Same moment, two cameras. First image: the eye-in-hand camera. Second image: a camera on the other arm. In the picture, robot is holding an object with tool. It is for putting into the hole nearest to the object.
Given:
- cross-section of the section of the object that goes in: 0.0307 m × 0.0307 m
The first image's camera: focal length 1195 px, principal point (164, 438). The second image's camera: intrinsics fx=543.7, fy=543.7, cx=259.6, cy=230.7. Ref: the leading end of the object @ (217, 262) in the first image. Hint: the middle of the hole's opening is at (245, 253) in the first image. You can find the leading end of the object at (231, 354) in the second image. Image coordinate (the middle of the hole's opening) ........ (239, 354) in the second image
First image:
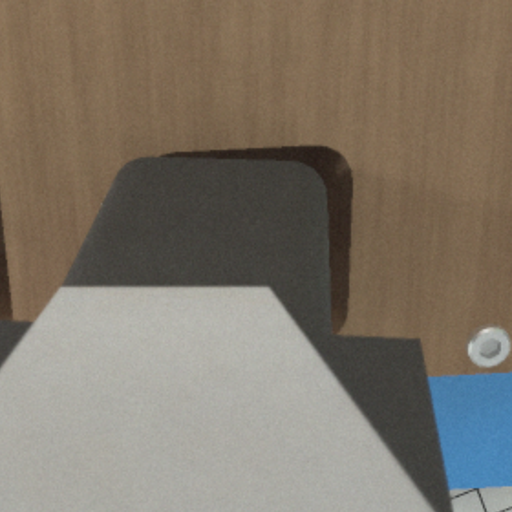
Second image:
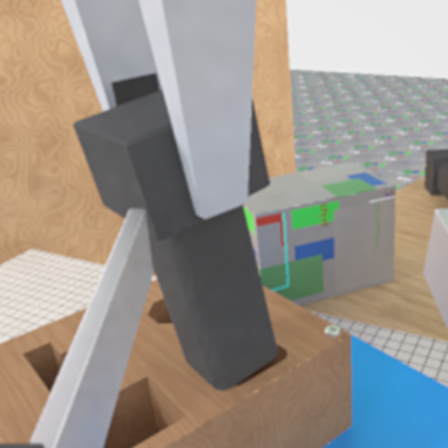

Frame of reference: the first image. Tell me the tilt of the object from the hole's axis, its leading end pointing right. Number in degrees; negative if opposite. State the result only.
8

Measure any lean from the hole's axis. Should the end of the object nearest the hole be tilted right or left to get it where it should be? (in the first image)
left

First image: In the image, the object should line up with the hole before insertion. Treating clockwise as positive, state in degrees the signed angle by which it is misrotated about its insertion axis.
+2°

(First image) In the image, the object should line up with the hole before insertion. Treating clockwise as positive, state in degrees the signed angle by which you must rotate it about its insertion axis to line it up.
-2°
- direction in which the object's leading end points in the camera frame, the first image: [0.11, -0.48, 0.87]
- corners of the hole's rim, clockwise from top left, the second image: (187, 354), (246, 324), (293, 354), (231, 390)
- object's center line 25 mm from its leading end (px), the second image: (216, 306)
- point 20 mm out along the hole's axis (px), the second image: (235, 313)
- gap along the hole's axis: 2.4 mm
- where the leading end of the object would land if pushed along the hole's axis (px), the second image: (231, 359)
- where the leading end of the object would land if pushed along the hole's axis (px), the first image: (215, 256)

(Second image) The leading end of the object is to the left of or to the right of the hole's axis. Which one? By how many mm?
3.5 mm left

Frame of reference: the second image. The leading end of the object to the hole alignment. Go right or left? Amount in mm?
3.5 mm right
